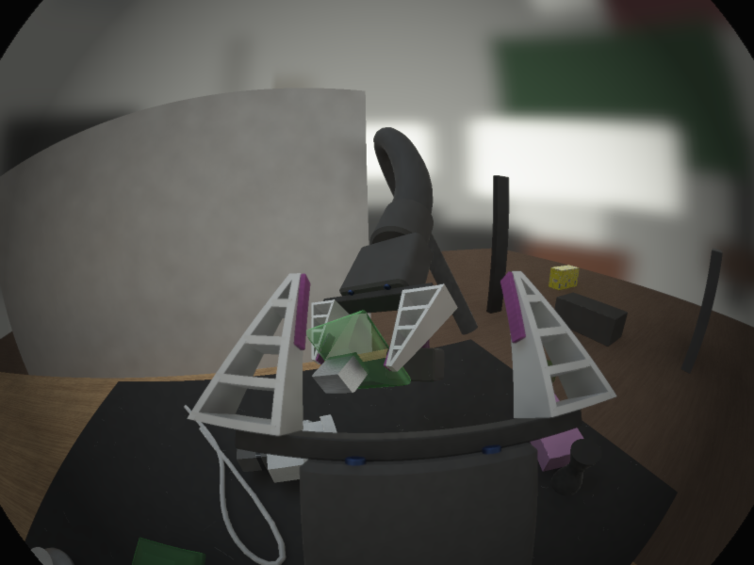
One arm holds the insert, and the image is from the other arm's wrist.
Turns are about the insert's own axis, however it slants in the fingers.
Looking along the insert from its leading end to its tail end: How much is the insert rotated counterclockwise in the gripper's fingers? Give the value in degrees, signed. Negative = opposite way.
+11.0
